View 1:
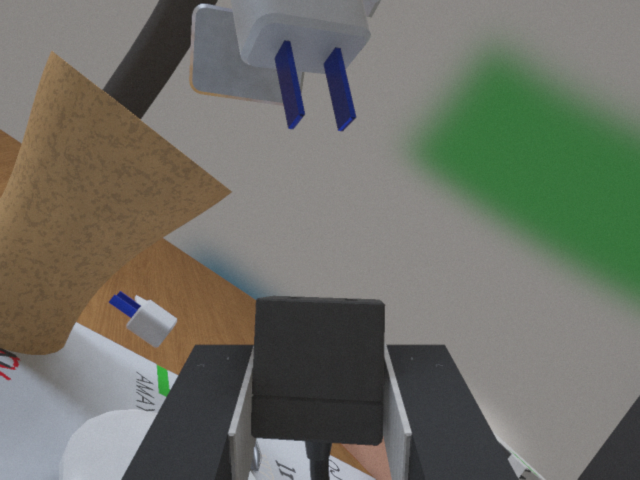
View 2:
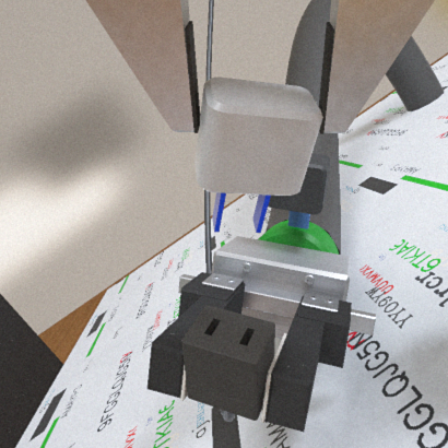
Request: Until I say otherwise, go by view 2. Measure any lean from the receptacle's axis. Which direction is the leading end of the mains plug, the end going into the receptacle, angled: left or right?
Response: left

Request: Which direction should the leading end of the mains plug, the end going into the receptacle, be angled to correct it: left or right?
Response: right

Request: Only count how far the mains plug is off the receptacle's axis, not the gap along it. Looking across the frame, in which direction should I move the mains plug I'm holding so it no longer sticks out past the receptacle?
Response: To the left.

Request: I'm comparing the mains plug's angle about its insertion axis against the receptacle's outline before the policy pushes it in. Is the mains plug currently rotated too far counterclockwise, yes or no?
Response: Yes.

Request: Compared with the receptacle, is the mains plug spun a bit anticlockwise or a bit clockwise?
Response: anticlockwise

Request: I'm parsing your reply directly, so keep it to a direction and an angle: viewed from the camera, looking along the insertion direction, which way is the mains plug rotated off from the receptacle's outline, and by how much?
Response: counterclockwise 31°

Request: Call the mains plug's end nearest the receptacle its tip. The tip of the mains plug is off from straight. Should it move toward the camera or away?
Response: toward

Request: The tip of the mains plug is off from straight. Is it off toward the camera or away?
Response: away

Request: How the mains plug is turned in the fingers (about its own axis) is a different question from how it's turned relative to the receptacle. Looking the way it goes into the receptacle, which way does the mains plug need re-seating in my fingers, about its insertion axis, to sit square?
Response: Clockwise

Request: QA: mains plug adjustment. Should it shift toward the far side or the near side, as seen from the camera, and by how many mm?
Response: Near side, 5 mm
